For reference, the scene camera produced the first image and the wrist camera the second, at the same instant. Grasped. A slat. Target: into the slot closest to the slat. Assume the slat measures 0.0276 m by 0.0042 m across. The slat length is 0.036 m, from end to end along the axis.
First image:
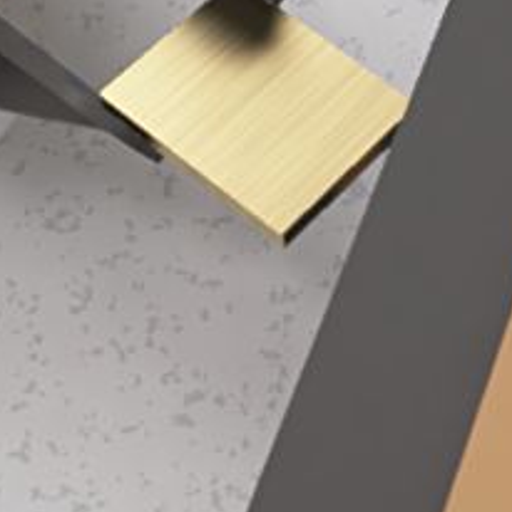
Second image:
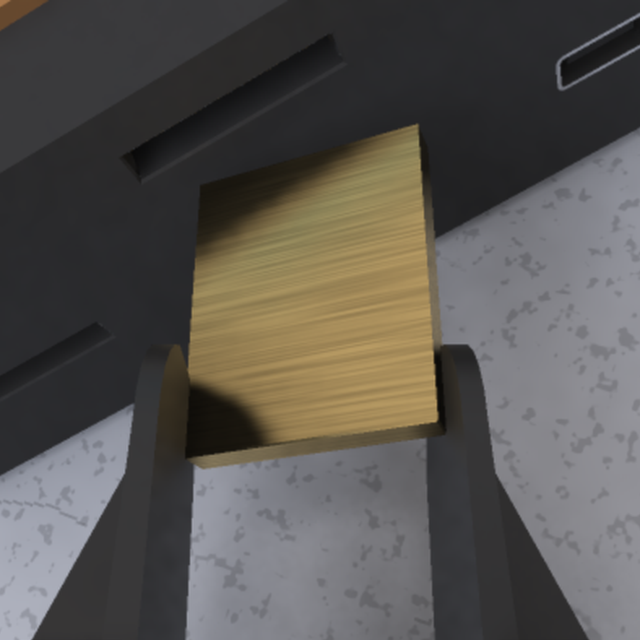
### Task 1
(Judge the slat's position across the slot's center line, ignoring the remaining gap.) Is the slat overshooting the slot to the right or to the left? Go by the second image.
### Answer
right
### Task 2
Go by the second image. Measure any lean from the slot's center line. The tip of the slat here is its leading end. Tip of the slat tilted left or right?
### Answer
Right
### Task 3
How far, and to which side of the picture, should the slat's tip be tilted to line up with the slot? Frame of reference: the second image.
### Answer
22° to the left
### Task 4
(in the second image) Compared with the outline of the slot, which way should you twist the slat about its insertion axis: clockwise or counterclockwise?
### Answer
Twist it clockwise.
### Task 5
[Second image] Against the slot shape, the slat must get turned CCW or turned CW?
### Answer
CW
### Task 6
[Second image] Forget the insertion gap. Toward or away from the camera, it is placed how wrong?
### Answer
Too far away from the camera
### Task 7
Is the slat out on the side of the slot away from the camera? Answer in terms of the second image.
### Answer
Yes
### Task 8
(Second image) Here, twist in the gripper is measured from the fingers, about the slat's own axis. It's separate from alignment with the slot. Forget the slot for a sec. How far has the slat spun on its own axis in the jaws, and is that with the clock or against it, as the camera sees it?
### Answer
23 degrees against the clock
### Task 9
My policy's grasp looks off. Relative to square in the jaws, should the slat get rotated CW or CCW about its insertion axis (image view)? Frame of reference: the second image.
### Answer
CW
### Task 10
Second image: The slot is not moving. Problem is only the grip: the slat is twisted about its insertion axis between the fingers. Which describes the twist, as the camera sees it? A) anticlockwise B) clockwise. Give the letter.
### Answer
A
